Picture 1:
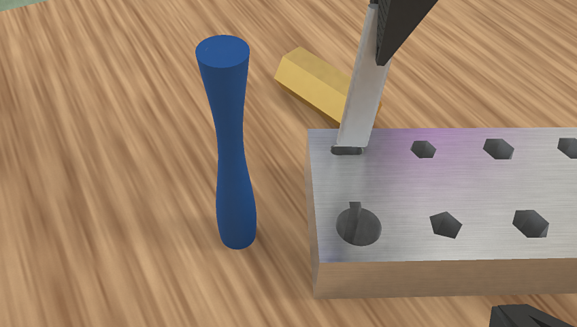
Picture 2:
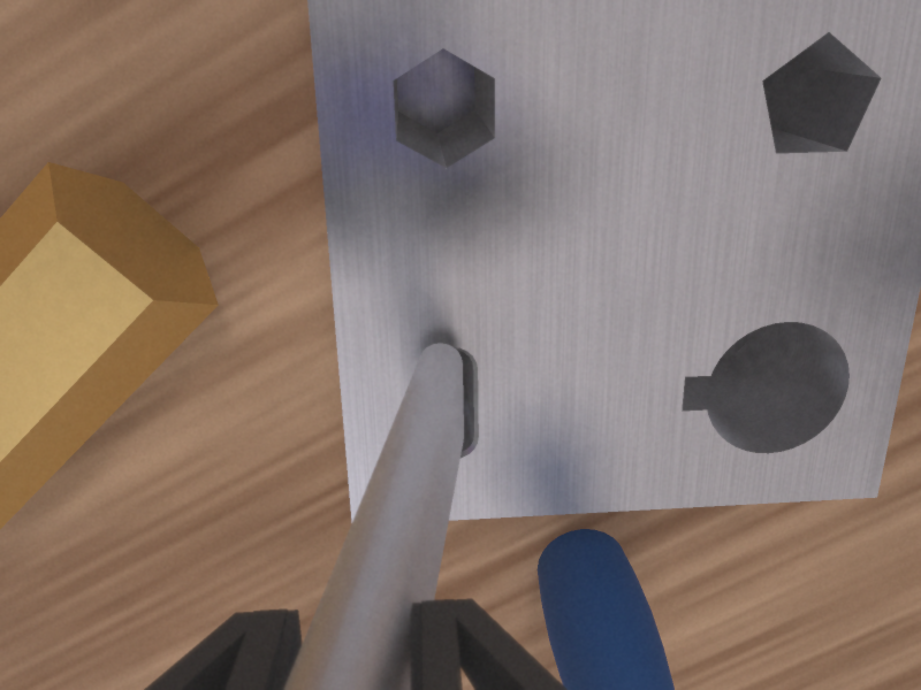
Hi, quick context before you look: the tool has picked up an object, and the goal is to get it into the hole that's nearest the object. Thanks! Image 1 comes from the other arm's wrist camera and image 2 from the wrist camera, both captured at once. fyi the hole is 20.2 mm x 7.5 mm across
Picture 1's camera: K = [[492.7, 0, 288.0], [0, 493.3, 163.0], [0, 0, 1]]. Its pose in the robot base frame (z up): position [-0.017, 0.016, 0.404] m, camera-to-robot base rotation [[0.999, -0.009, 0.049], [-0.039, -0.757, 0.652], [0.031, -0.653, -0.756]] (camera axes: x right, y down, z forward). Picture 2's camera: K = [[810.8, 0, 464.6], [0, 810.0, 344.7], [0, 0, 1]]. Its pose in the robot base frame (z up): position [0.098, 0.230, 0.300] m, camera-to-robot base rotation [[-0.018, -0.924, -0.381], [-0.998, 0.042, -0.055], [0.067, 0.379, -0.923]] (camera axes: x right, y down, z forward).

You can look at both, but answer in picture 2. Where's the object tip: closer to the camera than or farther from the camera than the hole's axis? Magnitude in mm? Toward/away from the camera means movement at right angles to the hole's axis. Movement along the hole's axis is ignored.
Closer, 3.2 mm

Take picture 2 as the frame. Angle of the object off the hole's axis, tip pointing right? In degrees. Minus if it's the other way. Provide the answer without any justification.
8

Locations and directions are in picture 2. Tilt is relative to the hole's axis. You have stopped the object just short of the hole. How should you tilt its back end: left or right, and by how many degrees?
Right, 8°

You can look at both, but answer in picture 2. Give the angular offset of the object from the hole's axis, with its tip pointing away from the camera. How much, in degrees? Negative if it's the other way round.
6

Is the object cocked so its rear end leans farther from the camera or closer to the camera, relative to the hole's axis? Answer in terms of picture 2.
Closer

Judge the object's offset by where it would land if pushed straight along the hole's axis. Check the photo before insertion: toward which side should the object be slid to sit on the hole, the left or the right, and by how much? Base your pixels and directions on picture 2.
The right, 1.8 mm

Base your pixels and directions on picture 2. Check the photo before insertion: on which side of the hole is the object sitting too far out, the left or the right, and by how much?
The left, 1.8 mm
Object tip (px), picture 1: [351, 143]
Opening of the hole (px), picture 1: [346, 149]
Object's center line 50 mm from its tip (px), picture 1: [369, 74]
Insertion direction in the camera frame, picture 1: [-0.03, 0.65, 0.76]
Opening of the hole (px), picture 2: [452, 404]
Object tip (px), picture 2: [441, 400]
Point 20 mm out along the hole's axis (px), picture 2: [459, 464]
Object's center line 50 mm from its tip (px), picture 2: [395, 566]
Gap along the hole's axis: 4.3 mm
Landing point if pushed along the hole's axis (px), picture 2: [440, 389]
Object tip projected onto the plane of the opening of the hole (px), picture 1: [351, 147]
